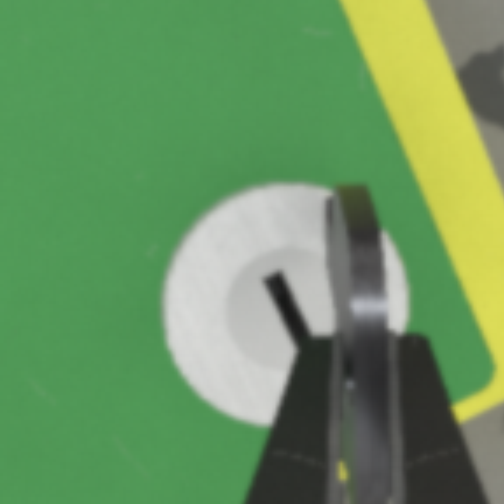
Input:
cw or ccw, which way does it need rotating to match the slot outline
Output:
ccw

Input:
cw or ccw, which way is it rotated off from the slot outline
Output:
cw

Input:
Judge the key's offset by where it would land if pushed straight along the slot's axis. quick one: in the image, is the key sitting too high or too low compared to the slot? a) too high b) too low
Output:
a

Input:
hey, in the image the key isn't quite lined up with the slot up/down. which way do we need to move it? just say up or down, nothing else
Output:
down

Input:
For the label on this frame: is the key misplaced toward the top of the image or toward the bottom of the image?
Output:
Top

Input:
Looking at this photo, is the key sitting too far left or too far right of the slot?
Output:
It's sitting too far right.

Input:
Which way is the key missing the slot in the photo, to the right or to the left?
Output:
It's missing it to the right.

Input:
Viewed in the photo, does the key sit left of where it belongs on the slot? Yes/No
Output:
No

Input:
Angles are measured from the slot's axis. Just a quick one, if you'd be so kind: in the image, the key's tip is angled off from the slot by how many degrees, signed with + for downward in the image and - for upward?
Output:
-6.3°

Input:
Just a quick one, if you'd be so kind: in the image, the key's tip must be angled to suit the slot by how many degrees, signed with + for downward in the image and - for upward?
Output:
+6.3°

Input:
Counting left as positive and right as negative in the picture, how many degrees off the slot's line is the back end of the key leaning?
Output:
6.8°

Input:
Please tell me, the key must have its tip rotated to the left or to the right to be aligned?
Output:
To the left.

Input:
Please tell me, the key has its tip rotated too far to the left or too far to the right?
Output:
Too far to the right.
